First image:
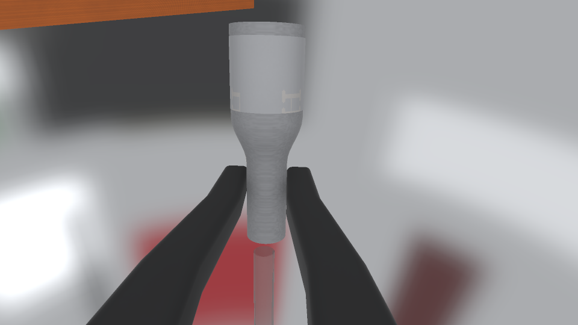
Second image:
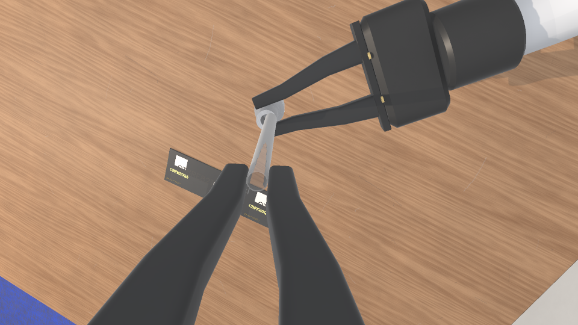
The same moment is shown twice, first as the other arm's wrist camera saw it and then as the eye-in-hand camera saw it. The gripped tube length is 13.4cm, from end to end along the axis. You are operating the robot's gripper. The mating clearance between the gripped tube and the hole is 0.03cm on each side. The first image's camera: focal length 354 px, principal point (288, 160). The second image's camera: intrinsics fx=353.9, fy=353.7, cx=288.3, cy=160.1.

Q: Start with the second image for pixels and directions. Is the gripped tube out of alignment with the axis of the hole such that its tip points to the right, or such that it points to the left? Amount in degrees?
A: 0.0 degrees
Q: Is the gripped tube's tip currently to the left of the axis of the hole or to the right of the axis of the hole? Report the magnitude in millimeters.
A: right, 4 mm
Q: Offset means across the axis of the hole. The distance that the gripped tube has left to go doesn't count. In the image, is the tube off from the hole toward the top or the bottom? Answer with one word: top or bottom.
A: top
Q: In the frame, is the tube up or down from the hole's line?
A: It's up from the line in the frame.
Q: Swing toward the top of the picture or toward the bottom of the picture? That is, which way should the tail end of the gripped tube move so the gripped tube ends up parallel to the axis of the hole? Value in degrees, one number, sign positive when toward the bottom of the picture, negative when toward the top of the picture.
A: 0.0
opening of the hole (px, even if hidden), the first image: (266, 234)
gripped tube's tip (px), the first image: (264, 251)
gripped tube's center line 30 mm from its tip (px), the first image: (263, 313)
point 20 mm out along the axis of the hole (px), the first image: (266, 276)
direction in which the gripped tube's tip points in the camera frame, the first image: [0.02, -0.96, -0.27]
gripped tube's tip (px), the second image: (271, 118)
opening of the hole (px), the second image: (266, 120)
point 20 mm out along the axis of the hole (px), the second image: (264, 125)
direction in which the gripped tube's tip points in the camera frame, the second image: [-0.01, -0.29, 0.96]
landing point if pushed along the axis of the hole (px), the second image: (271, 117)
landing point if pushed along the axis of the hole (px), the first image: (264, 239)
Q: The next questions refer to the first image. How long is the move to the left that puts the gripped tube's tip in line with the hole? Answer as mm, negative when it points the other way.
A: -1
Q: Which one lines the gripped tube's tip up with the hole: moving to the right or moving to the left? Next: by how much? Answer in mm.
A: right, 1 mm
